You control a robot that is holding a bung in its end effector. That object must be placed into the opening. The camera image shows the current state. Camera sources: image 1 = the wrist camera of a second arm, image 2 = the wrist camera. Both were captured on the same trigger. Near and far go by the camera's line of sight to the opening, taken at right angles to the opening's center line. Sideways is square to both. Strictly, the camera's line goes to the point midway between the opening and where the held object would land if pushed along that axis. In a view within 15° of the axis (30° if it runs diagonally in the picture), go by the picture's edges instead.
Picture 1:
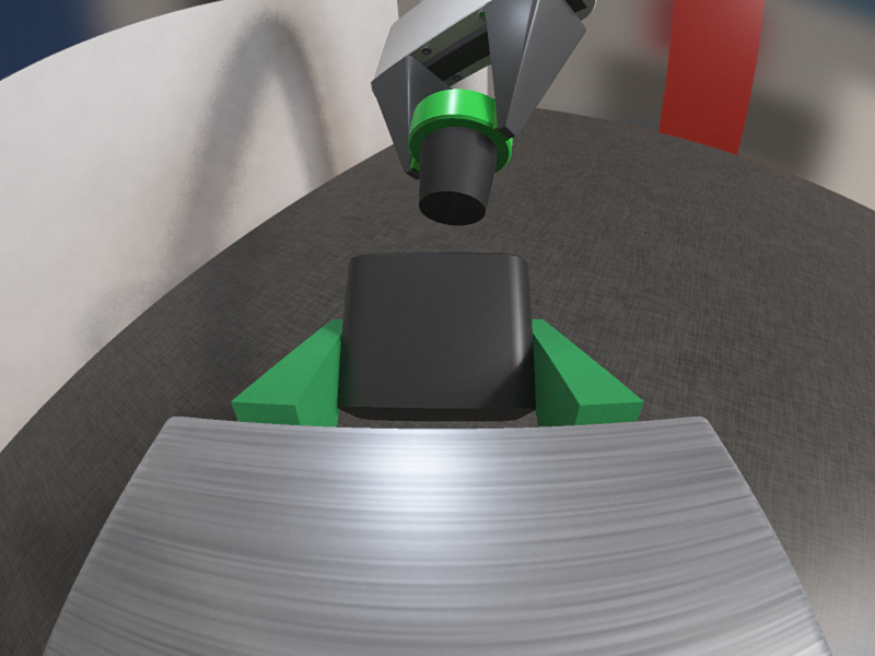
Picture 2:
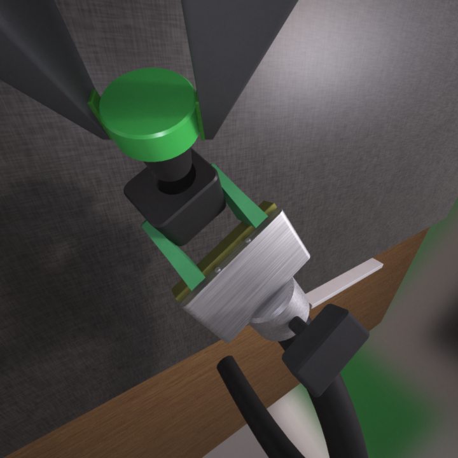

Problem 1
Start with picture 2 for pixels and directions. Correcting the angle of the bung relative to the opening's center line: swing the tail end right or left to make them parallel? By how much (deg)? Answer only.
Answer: Left, 7 degrees
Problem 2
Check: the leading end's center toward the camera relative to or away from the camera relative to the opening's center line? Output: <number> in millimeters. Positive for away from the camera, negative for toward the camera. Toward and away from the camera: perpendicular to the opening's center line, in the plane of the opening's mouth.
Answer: -10
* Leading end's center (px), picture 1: (452, 209)
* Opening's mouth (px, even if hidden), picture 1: (453, 281)
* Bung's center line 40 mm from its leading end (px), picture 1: (462, 123)
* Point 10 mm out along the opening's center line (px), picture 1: (453, 254)
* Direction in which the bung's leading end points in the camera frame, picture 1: [-0.12, 0.96, -0.25]
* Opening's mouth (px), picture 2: (174, 175)
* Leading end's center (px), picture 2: (171, 164)
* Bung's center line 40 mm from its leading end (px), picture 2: (147, 99)
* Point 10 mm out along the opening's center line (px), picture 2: (169, 166)
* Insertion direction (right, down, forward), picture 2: [0.11, 0.33, 0.94]
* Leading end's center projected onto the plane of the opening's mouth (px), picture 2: (183, 184)
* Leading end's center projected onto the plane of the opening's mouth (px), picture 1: (452, 269)
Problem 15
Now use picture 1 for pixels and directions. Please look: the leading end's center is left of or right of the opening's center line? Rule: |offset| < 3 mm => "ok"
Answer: ok
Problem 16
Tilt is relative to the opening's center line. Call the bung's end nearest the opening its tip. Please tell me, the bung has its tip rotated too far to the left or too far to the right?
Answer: Too far to the left.
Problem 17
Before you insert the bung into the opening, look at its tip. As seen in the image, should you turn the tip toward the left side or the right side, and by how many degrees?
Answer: The right side, 6 degrees
